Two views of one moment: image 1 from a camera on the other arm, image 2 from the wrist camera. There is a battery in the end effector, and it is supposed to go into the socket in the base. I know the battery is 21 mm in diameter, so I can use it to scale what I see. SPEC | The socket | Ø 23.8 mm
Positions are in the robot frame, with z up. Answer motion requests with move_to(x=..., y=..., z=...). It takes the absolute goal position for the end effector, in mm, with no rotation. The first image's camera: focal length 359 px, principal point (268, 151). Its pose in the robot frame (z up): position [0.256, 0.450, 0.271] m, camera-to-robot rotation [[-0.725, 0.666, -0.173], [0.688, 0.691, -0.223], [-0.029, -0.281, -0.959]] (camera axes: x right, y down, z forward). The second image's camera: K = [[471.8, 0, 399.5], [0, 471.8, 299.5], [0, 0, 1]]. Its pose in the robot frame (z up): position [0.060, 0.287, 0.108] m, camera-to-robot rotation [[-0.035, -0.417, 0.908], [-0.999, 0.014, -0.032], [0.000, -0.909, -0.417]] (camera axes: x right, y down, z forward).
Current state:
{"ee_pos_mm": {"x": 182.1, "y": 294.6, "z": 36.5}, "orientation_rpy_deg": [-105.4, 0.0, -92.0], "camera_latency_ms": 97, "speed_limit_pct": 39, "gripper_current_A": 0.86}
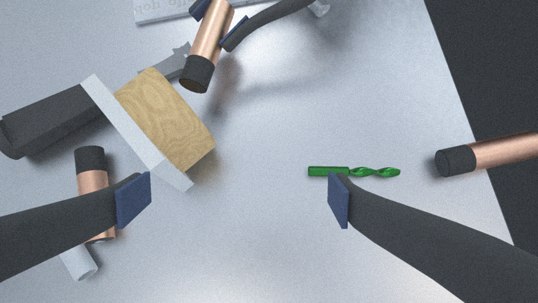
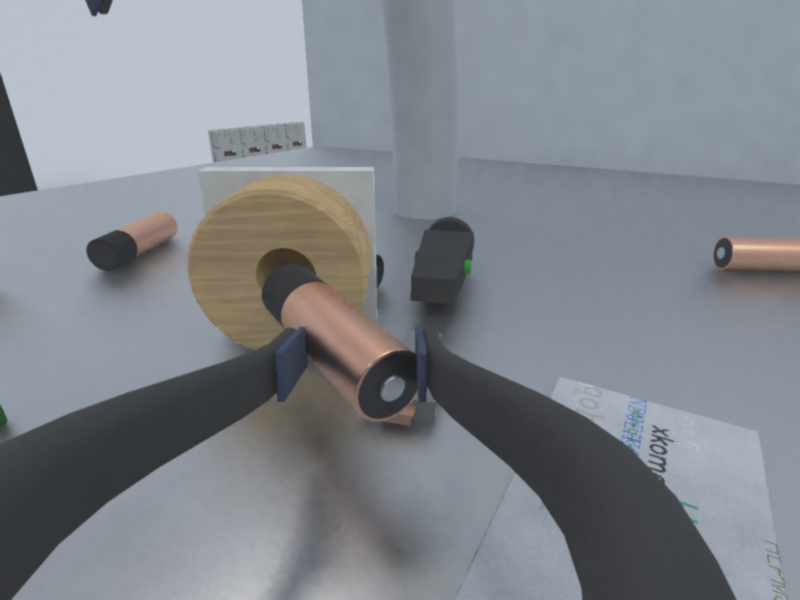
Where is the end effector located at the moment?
{"x": 182.1, "y": 294.6, "z": 36.5}
